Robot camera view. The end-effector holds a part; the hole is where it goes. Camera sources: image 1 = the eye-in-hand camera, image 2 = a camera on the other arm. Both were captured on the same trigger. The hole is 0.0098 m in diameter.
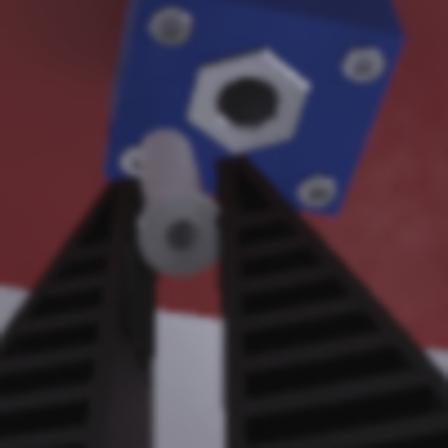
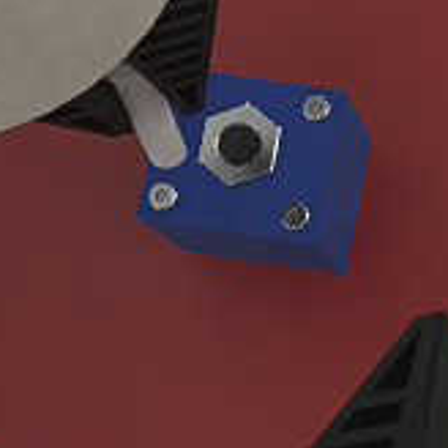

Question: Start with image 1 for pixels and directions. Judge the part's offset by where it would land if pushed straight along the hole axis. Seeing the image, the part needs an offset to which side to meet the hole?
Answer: The right

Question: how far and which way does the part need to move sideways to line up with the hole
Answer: 13.1 mm right

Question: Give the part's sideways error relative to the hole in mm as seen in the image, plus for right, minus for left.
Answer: -13.1 mm

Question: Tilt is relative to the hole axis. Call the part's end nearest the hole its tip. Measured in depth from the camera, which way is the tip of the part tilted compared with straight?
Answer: Away from the camera

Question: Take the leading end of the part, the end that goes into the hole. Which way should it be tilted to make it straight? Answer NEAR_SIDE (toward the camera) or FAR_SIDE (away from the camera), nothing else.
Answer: NEAR_SIDE

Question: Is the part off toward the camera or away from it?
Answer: away

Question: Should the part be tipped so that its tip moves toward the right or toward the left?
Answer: Its tip should move toward the right.

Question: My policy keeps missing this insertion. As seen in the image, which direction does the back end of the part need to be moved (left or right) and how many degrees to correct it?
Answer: Left, 6 degrees
